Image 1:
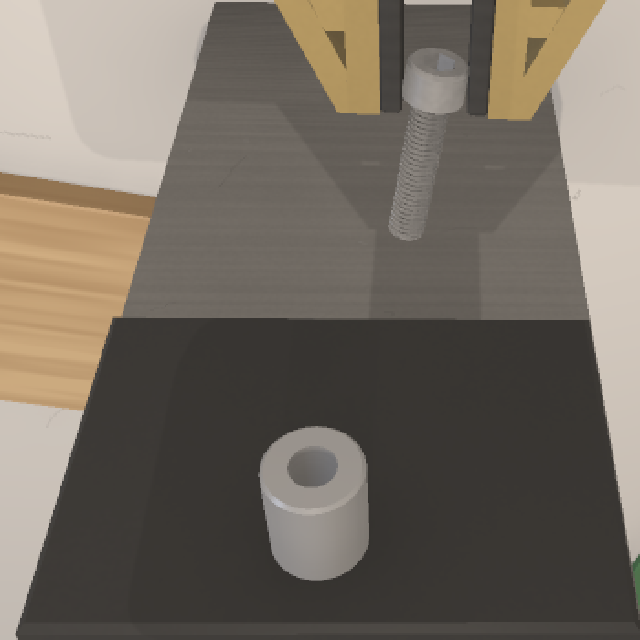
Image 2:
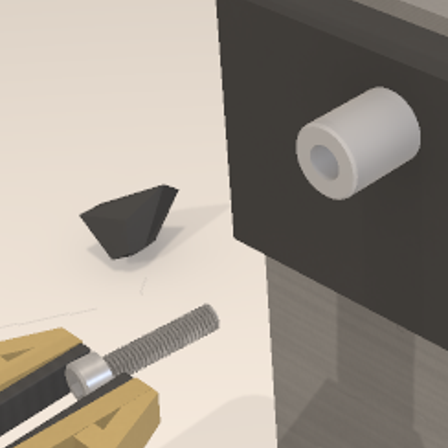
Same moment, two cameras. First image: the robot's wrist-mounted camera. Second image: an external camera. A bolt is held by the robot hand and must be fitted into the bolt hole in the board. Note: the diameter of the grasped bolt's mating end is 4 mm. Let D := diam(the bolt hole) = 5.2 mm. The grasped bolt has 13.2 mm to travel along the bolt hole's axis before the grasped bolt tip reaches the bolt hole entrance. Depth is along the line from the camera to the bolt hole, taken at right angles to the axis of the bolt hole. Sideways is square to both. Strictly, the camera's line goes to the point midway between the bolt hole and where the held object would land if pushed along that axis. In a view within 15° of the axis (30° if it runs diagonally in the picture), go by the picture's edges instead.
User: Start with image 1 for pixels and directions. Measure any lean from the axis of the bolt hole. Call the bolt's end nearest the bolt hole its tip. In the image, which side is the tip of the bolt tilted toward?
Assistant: Left
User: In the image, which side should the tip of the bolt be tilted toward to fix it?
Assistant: Right
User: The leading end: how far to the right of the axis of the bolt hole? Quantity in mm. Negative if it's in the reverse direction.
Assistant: 11.0
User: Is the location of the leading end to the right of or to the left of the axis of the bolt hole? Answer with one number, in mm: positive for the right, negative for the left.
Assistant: 11.0
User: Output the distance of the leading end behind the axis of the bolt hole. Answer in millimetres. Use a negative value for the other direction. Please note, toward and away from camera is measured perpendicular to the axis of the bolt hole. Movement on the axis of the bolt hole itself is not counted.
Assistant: 21.2
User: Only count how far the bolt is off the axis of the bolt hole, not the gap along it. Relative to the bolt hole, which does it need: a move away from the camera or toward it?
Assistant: toward
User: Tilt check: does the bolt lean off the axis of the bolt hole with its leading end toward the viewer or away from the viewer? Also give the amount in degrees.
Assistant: Toward, 1°
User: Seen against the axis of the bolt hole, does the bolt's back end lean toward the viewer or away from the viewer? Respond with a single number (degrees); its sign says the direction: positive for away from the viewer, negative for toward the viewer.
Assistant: 1
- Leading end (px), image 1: (406, 229)
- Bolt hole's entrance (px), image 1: (312, 466)
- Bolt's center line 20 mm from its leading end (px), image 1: (437, 70)
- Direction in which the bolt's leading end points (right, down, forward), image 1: [-0.17, 0.74, 0.65]
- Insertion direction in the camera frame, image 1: [-0.02, 0.73, 0.69]
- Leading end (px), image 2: (212, 316)
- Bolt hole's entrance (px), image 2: (324, 162)
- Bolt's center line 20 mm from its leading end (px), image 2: (82, 383)
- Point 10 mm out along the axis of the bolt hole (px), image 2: (269, 194)
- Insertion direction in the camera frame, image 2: [0.64, -0.39, 0.66]
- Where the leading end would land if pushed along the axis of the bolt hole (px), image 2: (281, 272)
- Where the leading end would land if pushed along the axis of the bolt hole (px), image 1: (406, 314)
